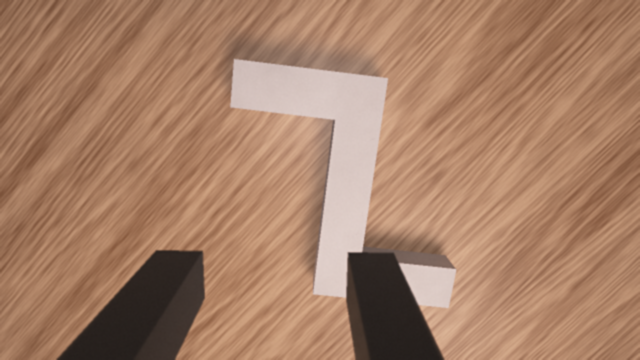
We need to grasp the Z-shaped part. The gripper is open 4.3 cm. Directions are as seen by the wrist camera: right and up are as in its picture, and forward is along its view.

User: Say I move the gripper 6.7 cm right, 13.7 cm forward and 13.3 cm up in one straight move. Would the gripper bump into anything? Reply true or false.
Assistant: false

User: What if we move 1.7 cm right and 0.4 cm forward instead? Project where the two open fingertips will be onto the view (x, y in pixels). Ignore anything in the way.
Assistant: (263, 271) and (401, 272)

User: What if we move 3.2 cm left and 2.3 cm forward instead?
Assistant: (130, 260) and (252, 261)

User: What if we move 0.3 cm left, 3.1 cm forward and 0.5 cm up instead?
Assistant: (218, 243) and (334, 244)
